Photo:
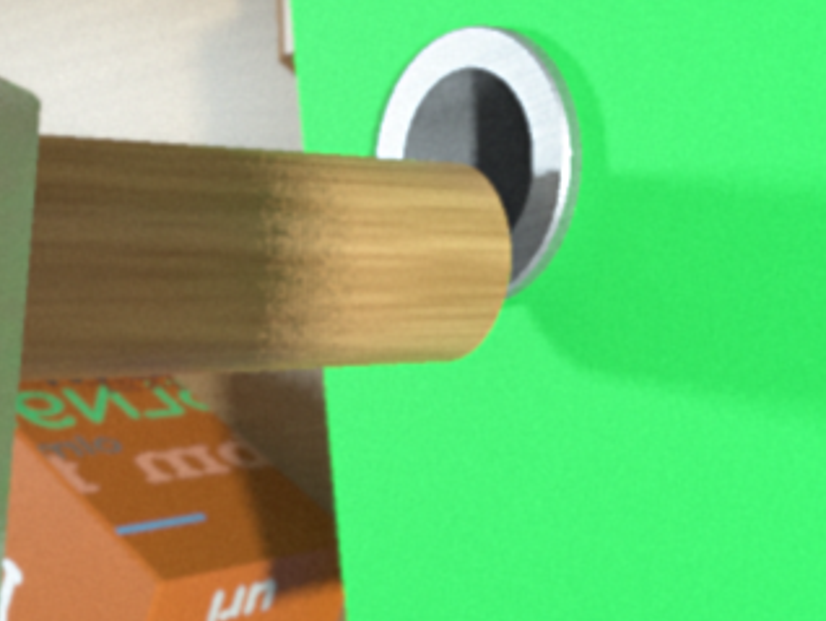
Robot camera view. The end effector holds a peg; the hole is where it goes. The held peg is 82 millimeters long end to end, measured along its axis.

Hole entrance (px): (465, 162)
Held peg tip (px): (462, 260)
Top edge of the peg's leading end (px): (466, 184)
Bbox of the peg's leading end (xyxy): [416, 184, 511, 339]
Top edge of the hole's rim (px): (468, 66)
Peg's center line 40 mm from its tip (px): (56, 256)
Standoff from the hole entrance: 3.3 mm
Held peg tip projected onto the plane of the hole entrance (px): (487, 259)

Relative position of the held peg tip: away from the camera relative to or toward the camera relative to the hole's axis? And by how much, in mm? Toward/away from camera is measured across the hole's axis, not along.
Toward, 3.6 mm

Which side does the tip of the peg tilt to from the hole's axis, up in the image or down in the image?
Down

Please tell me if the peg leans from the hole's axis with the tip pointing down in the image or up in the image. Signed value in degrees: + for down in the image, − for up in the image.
1.6

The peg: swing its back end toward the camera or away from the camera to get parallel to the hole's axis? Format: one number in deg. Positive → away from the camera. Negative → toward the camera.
-4.5

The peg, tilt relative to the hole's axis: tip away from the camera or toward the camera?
Toward

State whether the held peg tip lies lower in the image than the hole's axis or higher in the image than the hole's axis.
Lower
